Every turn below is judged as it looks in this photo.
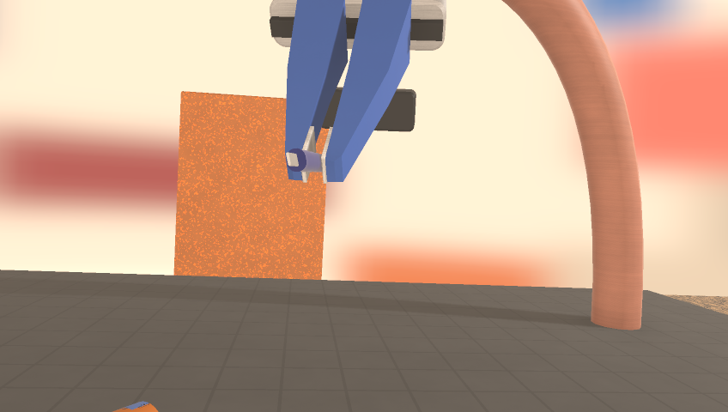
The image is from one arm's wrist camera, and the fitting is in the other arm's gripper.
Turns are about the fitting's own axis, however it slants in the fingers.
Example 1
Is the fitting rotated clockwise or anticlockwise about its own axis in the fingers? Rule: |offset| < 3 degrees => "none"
anticlockwise
